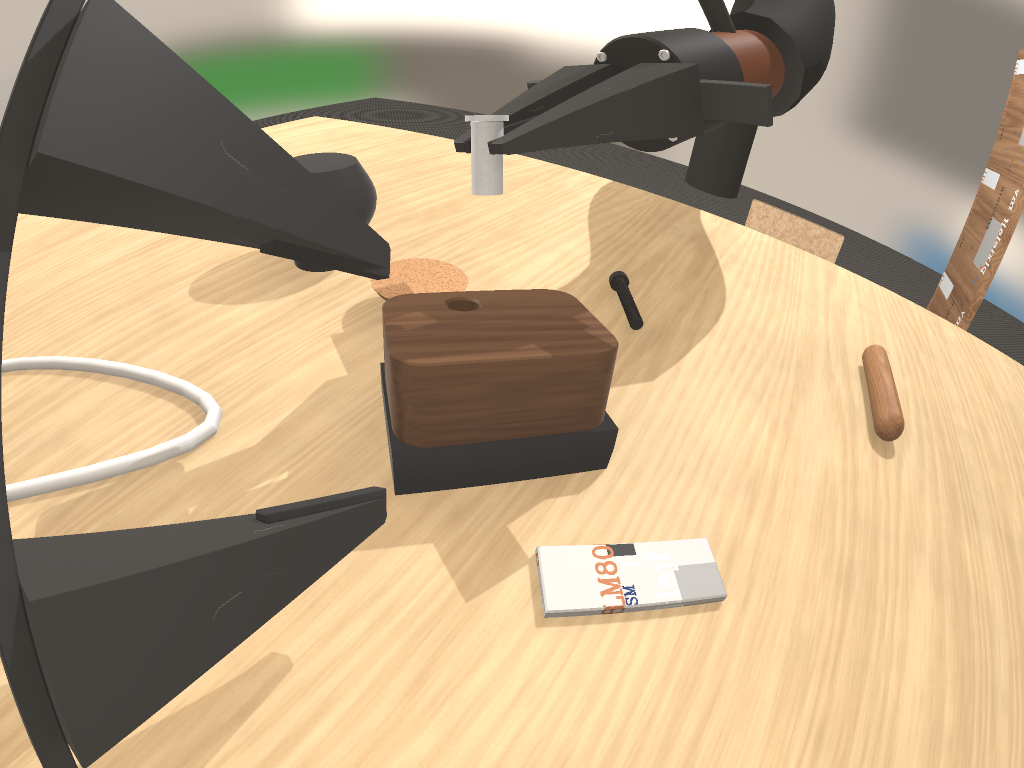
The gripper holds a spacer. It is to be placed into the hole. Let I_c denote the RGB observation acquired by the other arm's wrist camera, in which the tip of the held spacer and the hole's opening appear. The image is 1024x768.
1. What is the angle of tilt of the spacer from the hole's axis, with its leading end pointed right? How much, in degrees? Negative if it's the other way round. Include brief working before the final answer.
Leading end at [487, 193]
20 mm back along its center line: [487, 137]
If it were straight, that would be at [490, 137]
The difference has a component of 3.9 px left
At about 2.95 px/mm, that's 3.9 / 2.95 = 1.3 mm
Its tail end leans asin(1.3 / 20) = 4° that way, so its leading end points right
=> 4
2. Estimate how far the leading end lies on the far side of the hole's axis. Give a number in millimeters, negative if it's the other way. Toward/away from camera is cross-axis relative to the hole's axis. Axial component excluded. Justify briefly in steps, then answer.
Leading end at [487, 193], hole at [463, 303]
Gap along the axis ≈ 43.9 mm
Pushed straight in, it lands at [480, 308]
Its miss has a component of 3.6 px toward the camera
Scale that way ≈ 1.0 px/mm
Offset = 3.6 / 1.0 = 3.6 mm
=> -3.6
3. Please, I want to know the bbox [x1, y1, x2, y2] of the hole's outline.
[446, 297, 479, 310]
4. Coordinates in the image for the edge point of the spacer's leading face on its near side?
[487, 195]
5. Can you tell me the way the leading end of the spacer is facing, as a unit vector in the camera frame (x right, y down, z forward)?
[0.00, 0.88, 0.48]
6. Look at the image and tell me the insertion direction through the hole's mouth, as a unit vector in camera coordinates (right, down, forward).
[-0.07, 0.86, 0.51]
